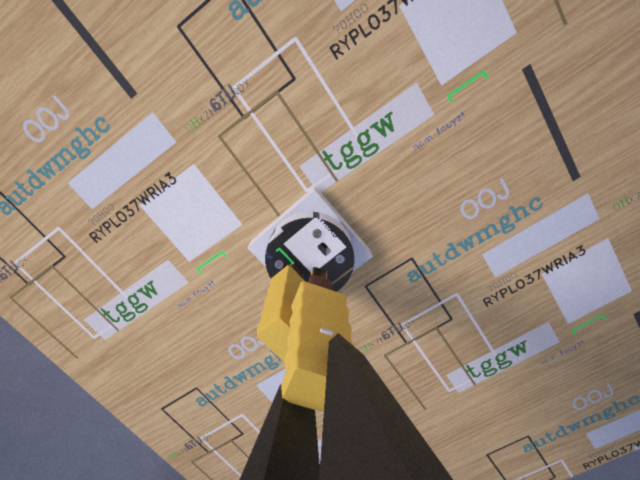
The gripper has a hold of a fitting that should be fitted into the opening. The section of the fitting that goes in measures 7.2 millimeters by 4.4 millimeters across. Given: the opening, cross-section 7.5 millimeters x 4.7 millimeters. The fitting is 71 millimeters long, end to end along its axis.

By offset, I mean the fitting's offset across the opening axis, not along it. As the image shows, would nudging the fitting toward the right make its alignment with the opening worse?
No
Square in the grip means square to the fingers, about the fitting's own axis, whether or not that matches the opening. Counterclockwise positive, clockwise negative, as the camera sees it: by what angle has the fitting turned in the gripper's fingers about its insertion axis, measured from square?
23°
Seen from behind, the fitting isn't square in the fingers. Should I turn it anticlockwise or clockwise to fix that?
clockwise
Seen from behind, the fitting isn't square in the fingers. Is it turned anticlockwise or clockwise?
anticlockwise
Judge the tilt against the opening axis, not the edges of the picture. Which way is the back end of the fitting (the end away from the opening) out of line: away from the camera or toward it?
Away from the camera
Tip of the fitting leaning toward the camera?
Yes
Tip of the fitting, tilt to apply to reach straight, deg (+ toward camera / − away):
-2°
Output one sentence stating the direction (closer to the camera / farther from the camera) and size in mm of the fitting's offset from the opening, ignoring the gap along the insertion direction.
The fitting is 2.1 mm farther from the camera.
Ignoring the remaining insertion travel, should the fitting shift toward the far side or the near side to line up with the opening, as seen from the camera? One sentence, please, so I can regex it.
It should shift toward the near side.
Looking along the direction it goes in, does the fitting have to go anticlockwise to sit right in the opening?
No
